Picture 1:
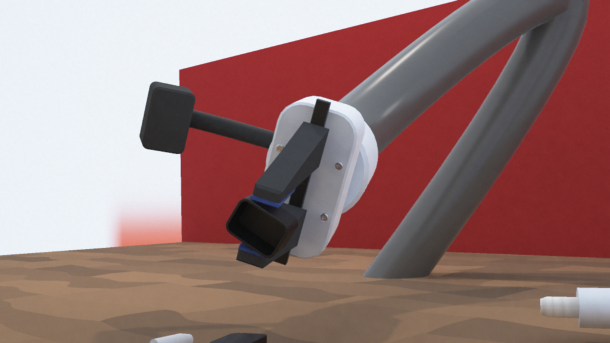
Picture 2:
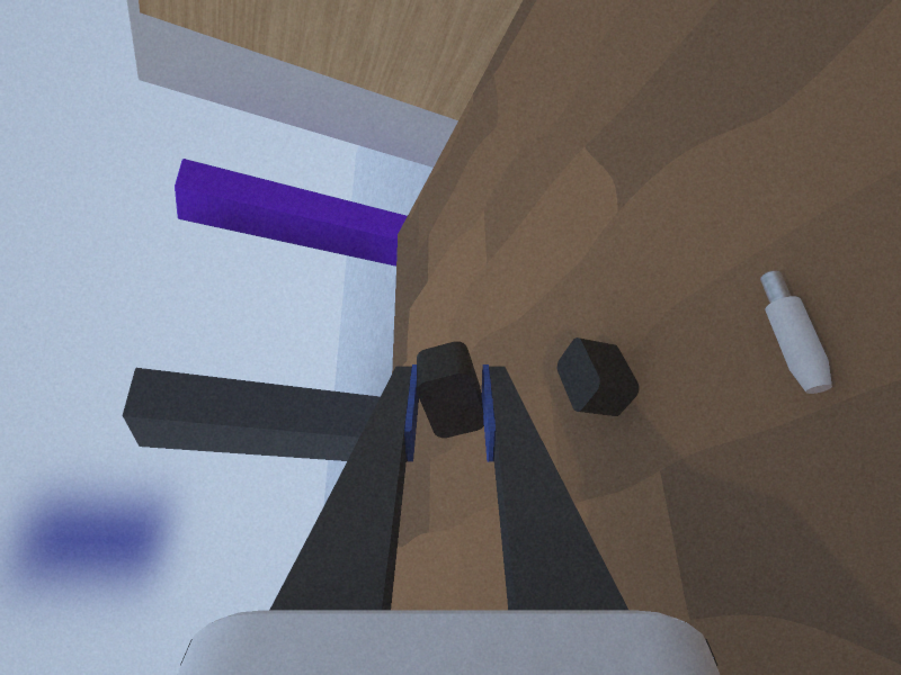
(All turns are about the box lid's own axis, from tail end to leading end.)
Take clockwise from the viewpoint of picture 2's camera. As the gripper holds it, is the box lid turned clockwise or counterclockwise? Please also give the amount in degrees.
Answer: counterclockwise, 16°

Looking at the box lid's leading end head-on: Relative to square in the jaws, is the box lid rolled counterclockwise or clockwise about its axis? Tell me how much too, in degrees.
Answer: clockwise, 16°

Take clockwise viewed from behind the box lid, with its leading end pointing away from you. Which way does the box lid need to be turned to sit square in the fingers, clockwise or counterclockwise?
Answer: clockwise
